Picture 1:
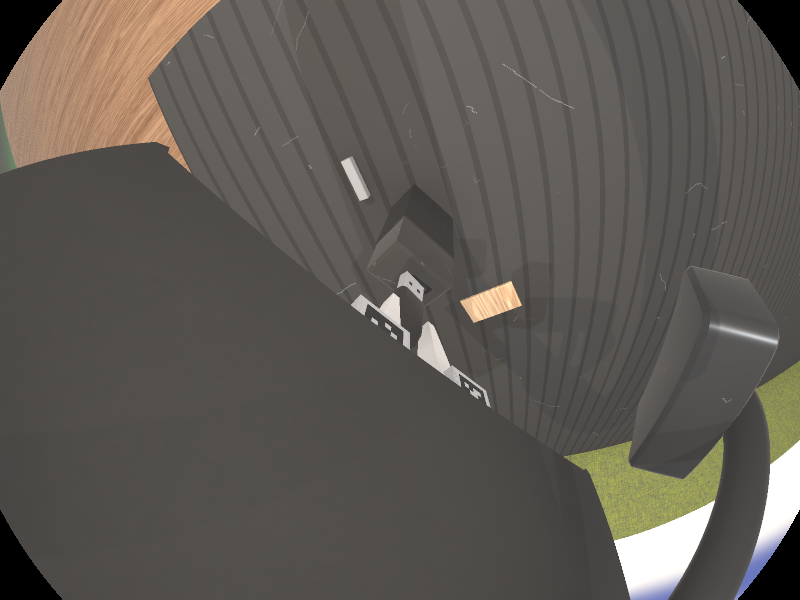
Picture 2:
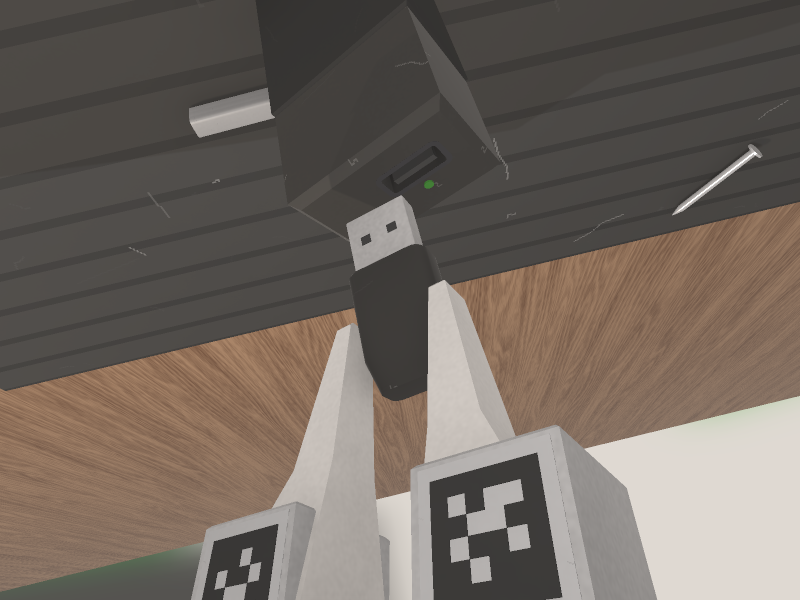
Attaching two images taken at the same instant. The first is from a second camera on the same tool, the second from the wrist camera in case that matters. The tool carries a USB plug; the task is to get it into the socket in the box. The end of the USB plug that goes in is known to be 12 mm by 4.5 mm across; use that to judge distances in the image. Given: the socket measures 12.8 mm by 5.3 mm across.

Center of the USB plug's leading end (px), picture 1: [412, 281]
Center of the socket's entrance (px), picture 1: [419, 284]
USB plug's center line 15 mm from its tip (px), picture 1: [408, 303]
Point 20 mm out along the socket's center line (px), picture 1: [415, 312]
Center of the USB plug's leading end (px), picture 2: [378, 215]
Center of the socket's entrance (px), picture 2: [413, 170]
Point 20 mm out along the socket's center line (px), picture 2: [439, 252]
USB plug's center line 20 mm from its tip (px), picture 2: [401, 306]
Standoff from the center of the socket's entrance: 8.6 mm
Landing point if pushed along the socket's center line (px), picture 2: [370, 181]
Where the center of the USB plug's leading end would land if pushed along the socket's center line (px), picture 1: [414, 270]

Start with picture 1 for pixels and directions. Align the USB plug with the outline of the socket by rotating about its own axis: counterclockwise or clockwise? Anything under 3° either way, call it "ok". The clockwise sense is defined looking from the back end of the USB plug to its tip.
Counterclockwise

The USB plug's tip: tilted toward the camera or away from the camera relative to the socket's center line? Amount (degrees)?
0°

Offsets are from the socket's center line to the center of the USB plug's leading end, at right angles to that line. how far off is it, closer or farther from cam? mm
closer, 7.9 mm

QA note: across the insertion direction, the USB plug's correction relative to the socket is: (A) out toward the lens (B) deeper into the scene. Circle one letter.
B

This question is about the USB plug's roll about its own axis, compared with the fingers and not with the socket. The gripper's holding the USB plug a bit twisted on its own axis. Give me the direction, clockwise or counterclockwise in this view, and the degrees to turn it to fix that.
Counterclockwise, 8°

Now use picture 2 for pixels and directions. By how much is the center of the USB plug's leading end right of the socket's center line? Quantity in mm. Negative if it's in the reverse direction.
-8.7
